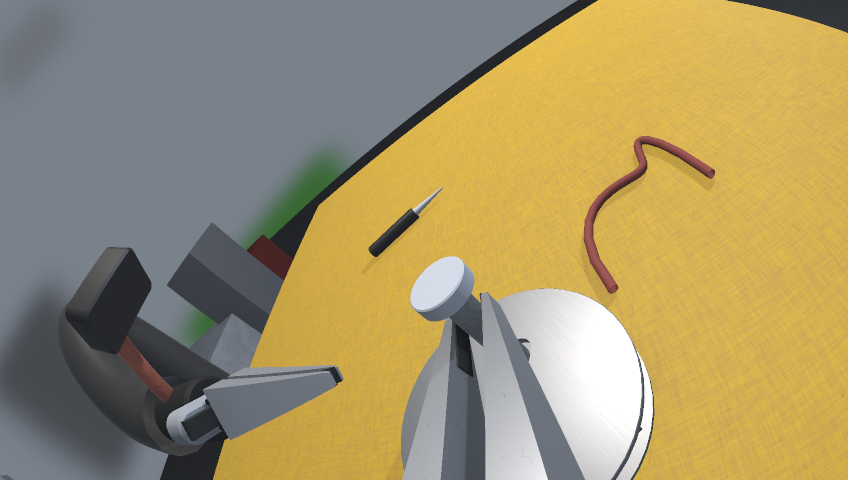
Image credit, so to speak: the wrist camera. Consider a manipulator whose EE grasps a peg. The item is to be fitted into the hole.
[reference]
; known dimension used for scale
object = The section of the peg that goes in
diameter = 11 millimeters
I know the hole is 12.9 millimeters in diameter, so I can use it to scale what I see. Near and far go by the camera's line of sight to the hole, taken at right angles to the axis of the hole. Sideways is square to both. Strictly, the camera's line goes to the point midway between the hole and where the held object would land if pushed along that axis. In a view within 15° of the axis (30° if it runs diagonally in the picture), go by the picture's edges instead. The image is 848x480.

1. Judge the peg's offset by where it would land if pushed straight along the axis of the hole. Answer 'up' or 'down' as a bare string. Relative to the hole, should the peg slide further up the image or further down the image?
up
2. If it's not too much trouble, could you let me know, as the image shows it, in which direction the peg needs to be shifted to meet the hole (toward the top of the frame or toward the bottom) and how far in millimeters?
Toward the top of the frame, 3.0 mm
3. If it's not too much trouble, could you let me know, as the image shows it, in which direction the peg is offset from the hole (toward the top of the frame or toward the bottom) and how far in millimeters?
Toward the bottom of the frame, 3.0 mm
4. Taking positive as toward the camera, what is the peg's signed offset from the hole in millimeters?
+17.1 mm
